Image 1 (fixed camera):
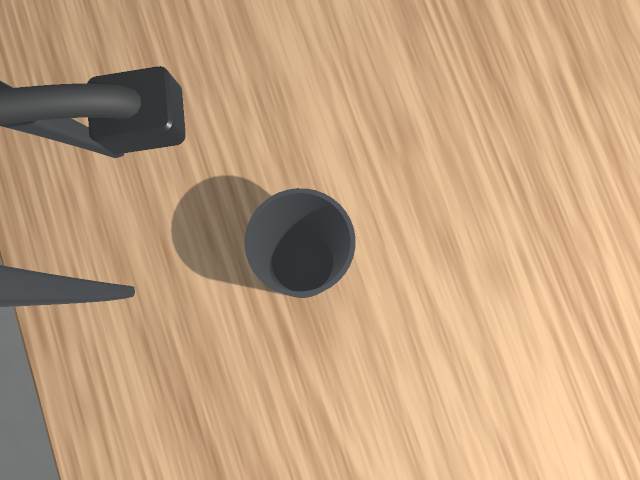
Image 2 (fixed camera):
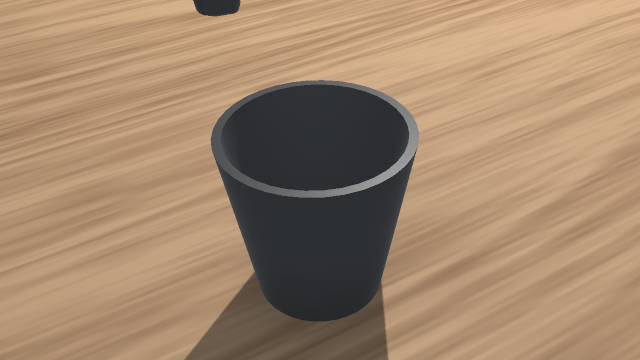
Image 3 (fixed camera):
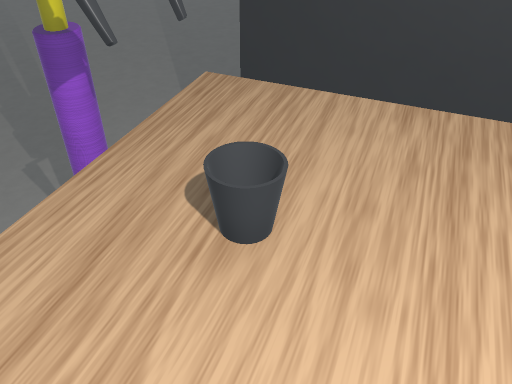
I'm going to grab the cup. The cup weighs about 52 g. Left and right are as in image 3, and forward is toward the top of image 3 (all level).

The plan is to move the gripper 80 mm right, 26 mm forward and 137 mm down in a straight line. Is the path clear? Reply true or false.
true
